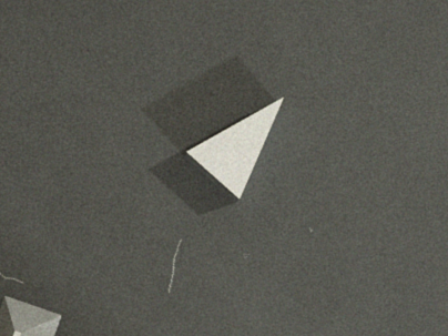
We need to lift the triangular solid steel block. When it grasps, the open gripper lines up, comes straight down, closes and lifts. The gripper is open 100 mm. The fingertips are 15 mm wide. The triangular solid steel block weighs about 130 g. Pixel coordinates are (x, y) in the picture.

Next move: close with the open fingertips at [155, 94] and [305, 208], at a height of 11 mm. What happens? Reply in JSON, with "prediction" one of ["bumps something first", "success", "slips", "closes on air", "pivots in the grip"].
{"prediction": "success"}
